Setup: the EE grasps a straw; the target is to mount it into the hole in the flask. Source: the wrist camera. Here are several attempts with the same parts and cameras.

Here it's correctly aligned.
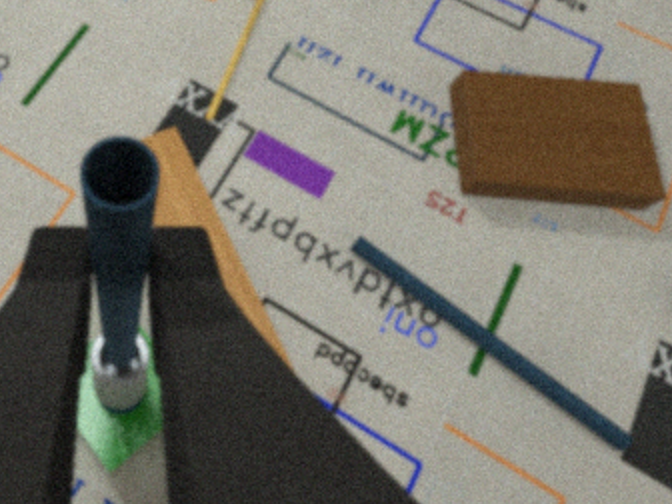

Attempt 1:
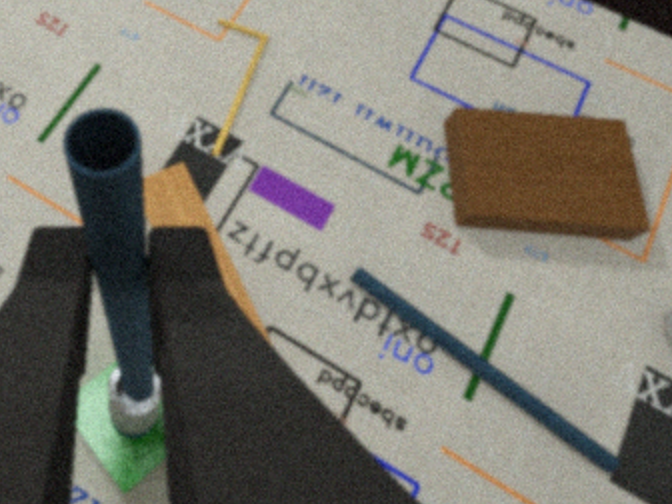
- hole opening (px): (134, 387)

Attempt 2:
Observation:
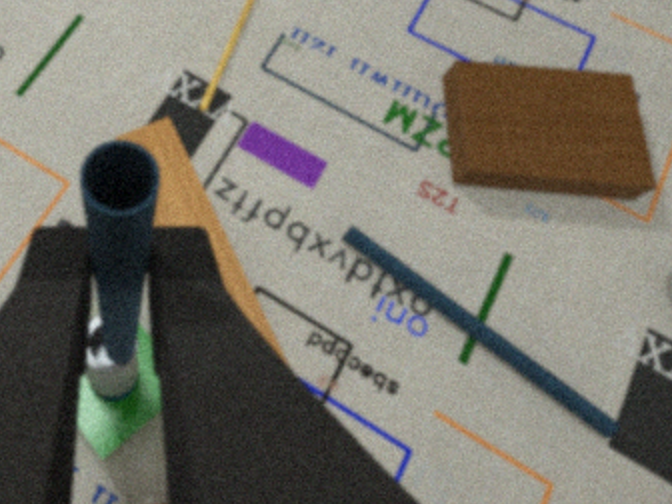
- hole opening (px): (109, 342)

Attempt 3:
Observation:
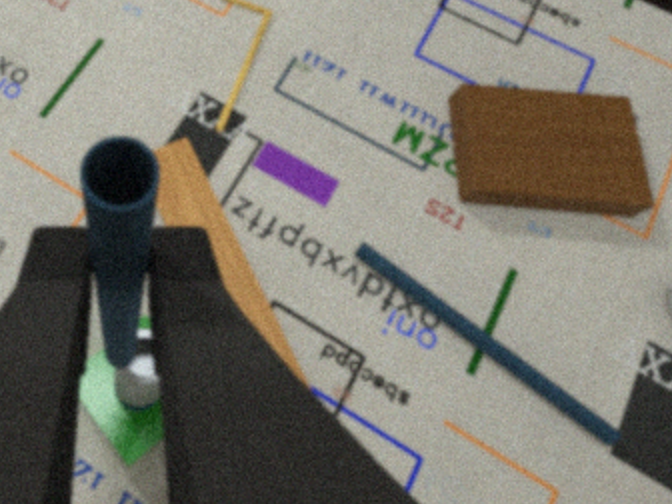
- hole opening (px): (144, 356)

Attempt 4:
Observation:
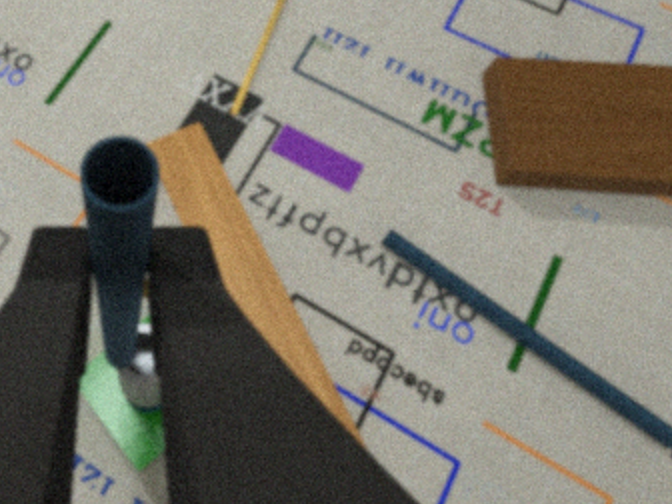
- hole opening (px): (141, 353)

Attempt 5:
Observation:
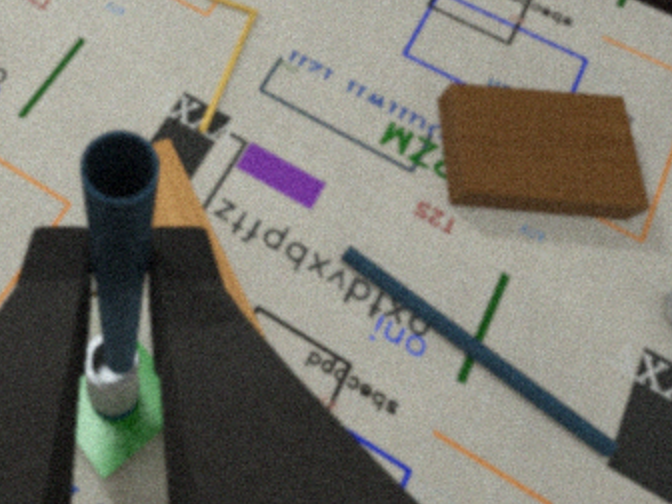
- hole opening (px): (110, 360)

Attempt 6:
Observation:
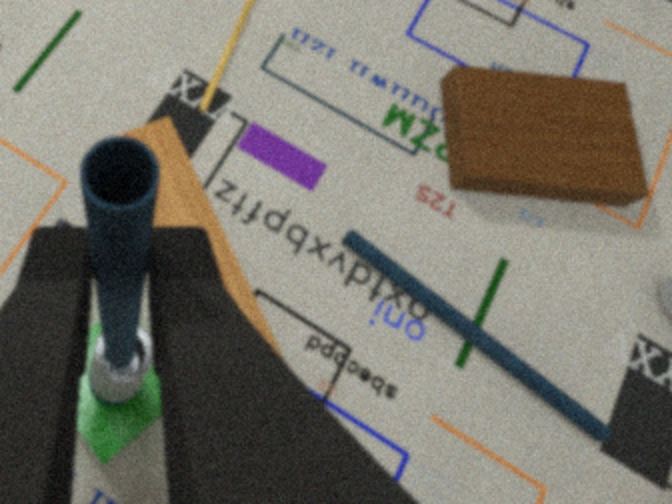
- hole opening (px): (124, 352)

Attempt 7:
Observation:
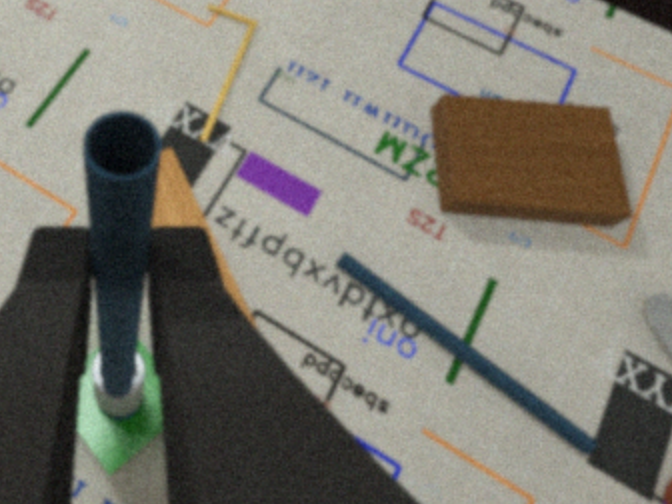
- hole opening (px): (118, 370)
